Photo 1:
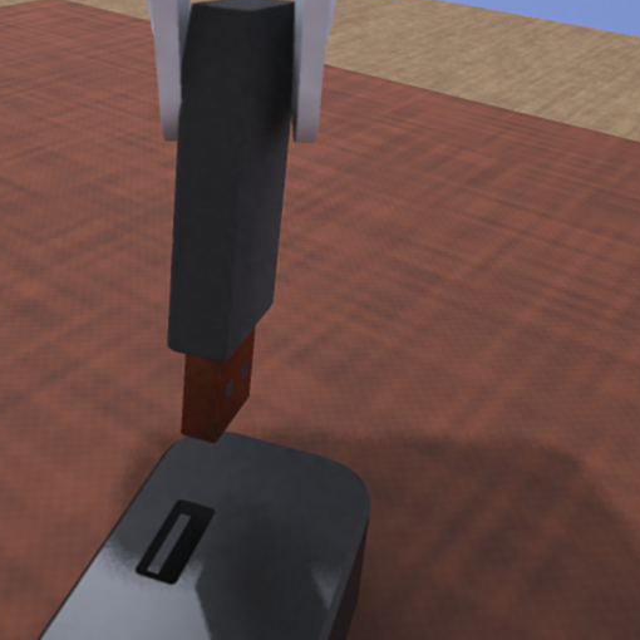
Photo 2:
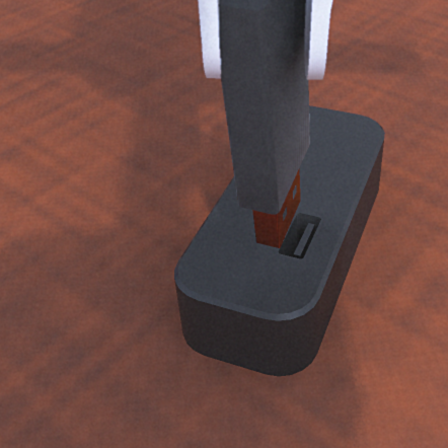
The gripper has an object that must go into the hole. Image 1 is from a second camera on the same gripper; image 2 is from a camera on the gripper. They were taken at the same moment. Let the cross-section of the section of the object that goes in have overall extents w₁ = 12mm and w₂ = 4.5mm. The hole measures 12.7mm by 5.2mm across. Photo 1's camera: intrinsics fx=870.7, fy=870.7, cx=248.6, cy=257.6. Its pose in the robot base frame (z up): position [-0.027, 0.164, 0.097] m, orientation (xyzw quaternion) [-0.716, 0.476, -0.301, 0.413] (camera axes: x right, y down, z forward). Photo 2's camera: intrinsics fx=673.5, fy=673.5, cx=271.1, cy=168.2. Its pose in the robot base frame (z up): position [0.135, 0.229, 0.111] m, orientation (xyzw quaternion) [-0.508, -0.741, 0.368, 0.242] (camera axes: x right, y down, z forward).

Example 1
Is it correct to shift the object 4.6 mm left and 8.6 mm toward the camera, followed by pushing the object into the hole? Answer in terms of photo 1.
Not yet. Tilt the object's back end 3° left and 7° toward the camera, pivoting on its leading end. Then make that move, and push it straight in.

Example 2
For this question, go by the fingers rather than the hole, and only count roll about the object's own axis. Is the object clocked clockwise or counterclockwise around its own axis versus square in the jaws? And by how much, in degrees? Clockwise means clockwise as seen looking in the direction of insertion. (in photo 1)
Clockwise, 19°

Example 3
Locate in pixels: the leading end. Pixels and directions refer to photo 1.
(216, 415)

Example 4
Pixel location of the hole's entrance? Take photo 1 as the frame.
(176, 539)

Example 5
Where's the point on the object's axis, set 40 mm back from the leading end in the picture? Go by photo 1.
(241, 87)

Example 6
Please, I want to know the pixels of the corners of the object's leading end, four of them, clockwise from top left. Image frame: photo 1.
(217, 389), (250, 397), (215, 445), (179, 435)

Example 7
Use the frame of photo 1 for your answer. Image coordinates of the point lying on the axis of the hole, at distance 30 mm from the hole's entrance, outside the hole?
(176, 328)

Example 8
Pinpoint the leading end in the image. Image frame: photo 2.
(279, 221)

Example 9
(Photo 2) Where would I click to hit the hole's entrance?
(300, 235)

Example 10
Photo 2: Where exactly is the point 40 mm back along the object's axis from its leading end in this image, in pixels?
(264, 32)

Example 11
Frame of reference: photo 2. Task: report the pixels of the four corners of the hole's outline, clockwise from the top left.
(297, 212), (321, 217), (302, 259), (277, 253)

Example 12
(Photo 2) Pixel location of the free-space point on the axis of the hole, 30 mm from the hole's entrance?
(302, 108)

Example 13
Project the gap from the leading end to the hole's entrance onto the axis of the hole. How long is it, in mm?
11.8 mm

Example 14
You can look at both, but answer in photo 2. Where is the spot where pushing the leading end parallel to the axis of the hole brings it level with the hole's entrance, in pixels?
(279, 267)

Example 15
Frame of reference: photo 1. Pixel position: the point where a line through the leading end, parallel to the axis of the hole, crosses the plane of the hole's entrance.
(214, 488)

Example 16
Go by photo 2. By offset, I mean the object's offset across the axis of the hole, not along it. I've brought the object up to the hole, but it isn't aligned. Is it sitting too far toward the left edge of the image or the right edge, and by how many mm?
The left edge, 4.0 mm

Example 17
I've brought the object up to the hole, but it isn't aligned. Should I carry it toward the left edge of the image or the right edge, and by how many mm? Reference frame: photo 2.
The right edge, 4.0 mm
